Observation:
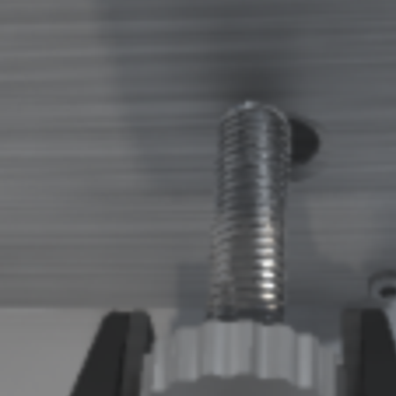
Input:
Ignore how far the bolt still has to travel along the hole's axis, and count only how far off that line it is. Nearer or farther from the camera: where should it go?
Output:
farther

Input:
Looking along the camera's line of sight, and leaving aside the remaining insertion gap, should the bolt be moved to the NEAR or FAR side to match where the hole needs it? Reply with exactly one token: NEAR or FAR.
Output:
FAR

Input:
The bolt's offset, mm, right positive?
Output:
-3.1 mm

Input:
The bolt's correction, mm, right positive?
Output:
3.1 mm
